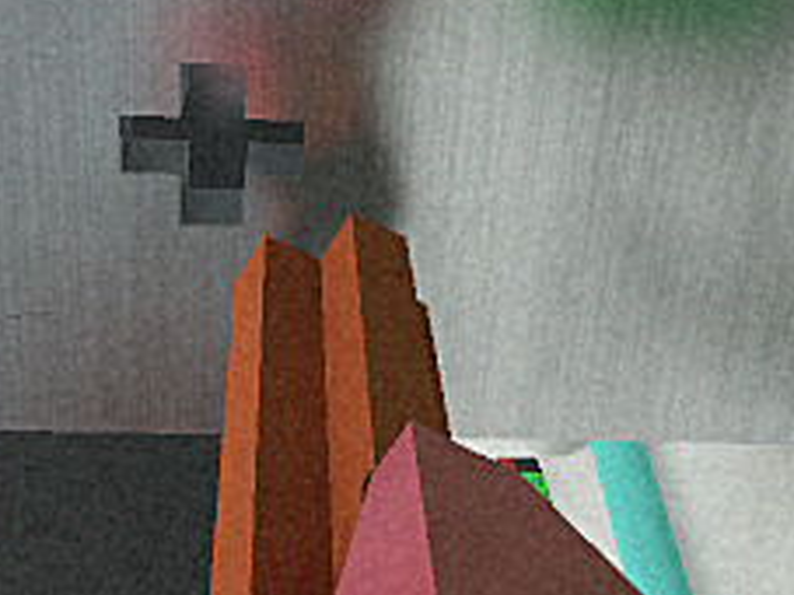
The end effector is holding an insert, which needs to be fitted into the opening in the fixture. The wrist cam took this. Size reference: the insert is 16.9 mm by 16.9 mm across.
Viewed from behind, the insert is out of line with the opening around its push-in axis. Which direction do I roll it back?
Counterclockwise
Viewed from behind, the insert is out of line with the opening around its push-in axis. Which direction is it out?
Clockwise
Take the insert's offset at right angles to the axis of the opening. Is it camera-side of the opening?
No.
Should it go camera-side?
Yes.
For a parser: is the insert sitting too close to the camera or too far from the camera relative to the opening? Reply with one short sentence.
It is too far from the camera.
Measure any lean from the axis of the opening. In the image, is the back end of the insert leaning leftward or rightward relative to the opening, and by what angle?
Rightward, 2°
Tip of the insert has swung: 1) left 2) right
1
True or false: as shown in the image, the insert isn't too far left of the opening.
True
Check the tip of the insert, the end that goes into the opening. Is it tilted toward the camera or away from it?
Toward the camera
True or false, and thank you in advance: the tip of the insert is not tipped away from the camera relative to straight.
True
